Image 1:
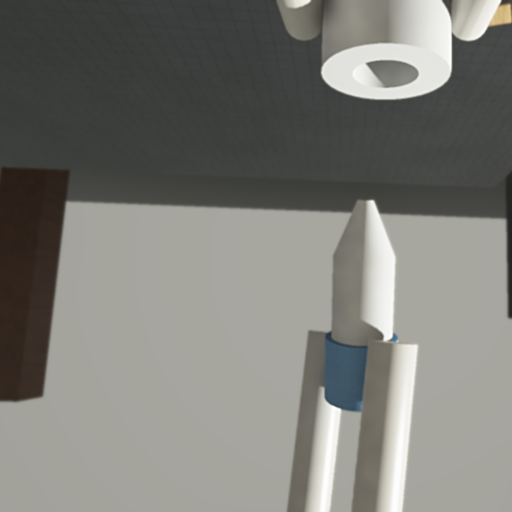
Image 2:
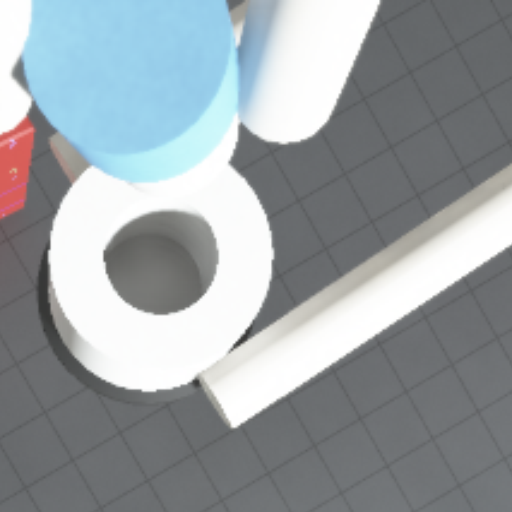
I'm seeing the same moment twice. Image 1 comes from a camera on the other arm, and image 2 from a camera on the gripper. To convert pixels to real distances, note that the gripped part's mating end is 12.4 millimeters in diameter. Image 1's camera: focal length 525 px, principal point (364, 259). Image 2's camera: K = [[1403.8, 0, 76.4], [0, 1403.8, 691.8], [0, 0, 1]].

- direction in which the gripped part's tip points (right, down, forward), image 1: [0.03, -0.99, -0.15]
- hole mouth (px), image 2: (161, 256)
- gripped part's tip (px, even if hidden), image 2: (182, 148)
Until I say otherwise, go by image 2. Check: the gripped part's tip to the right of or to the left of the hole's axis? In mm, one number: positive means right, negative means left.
-0.2
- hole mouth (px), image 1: (385, 74)
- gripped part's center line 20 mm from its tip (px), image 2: (159, 105)
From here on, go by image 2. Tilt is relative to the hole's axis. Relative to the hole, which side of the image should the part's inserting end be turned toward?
Left
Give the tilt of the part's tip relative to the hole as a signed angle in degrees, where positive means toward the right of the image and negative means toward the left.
+11°
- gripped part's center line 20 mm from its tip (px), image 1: (362, 299)
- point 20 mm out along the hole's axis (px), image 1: (384, 170)
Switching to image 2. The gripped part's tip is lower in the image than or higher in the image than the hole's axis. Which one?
higher
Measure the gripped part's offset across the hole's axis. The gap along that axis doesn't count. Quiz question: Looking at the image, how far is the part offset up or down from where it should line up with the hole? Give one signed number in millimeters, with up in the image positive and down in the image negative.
+4.5 mm
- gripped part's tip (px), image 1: (365, 200)
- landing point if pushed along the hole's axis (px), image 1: (367, 69)
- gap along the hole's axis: 26.5 mm
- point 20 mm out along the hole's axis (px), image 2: (177, 212)
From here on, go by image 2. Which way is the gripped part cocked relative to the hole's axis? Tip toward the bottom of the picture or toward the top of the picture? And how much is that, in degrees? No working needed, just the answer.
6° up
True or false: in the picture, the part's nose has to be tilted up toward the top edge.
False
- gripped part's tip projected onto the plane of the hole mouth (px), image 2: (159, 216)
